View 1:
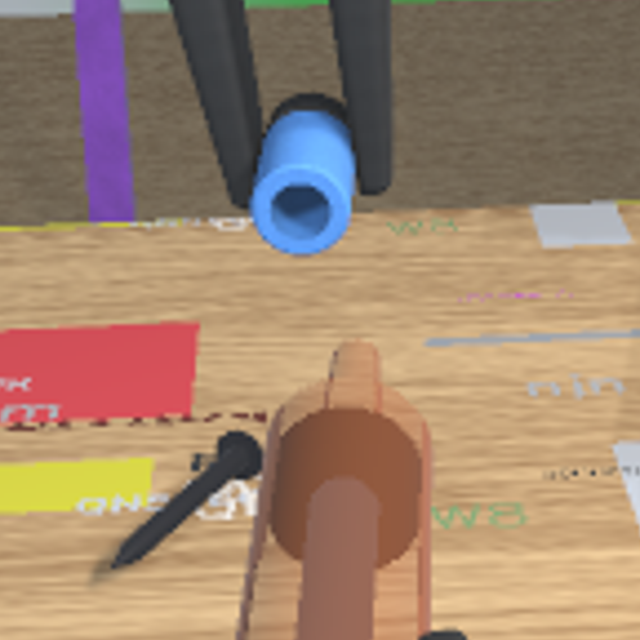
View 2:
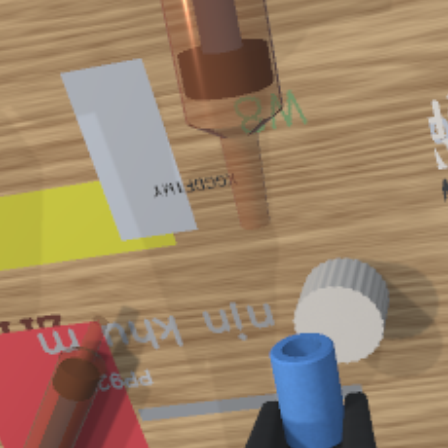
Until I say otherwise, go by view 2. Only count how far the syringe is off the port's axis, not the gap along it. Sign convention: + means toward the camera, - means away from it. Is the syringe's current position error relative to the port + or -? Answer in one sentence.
The error is -.
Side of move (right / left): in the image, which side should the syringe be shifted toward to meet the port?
Right
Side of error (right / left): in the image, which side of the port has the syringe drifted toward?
Left
